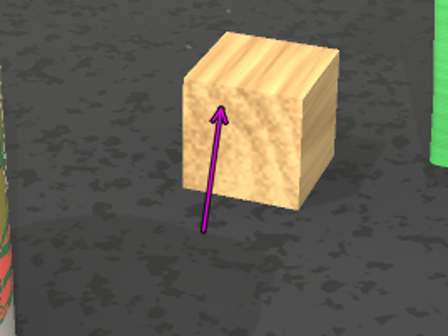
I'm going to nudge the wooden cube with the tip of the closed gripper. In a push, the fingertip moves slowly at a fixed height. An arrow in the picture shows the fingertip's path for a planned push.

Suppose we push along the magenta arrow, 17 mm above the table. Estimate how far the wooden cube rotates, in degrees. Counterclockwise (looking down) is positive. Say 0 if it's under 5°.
-29
